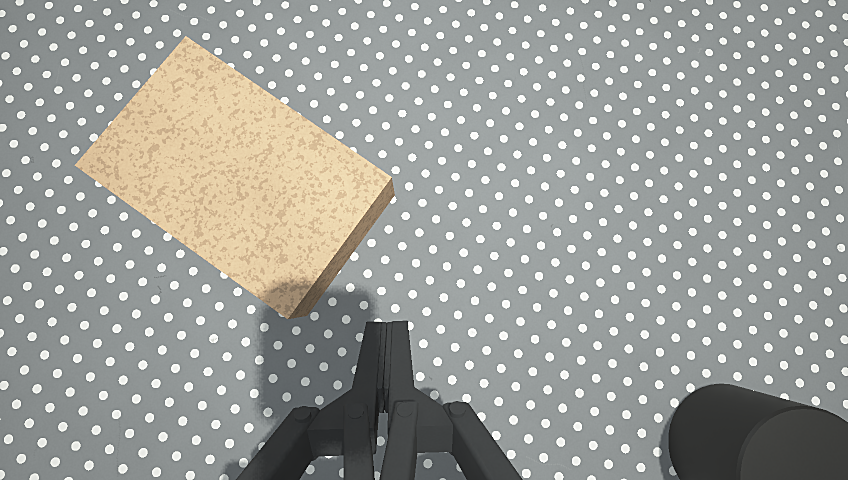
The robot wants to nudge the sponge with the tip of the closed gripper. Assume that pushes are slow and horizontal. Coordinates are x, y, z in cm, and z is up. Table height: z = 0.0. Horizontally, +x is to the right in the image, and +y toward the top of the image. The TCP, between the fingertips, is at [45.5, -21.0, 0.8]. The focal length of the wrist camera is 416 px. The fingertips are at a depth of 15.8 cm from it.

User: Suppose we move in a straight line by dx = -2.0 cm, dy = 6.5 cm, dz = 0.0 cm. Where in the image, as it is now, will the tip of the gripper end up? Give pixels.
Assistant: [339, 168]

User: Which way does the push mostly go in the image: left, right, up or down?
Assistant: up

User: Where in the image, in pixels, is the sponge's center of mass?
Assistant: [248, 181]

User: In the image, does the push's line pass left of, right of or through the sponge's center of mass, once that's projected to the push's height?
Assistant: Right of it

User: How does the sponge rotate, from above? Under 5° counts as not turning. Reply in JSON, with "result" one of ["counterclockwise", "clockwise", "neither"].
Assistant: {"result": "counterclockwise"}

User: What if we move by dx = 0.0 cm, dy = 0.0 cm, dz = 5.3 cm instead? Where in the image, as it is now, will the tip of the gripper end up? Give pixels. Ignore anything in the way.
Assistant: [375, 351]

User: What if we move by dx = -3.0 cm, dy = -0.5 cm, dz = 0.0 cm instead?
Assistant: [308, 347]
